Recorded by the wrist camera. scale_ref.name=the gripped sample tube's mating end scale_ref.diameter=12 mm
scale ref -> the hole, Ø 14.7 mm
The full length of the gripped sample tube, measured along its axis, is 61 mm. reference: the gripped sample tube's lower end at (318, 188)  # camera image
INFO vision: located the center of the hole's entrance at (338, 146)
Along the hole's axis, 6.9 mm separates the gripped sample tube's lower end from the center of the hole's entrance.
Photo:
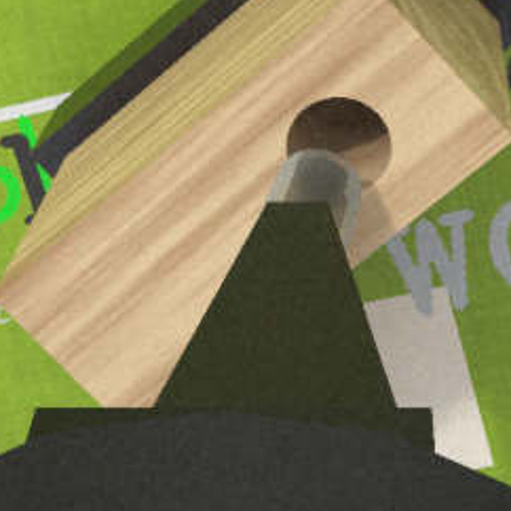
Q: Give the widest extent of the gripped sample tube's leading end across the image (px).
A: 80 px
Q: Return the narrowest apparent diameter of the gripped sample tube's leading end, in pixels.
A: 75 px
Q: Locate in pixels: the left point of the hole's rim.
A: (286, 139)
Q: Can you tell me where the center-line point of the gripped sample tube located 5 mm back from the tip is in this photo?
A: (314, 200)
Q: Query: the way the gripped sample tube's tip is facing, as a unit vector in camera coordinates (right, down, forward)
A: [0.09, -0.19, 0.98]
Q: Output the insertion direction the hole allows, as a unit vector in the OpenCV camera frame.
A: [0.04, -0.27, 0.96]
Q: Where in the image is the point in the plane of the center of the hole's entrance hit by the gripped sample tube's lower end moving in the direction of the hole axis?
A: (320, 169)
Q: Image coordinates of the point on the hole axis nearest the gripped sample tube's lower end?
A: (336, 165)
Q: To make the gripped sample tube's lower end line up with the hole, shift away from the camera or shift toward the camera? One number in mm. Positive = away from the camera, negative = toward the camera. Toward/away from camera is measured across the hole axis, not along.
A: -3.7
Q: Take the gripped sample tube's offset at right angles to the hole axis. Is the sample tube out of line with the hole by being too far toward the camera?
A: No
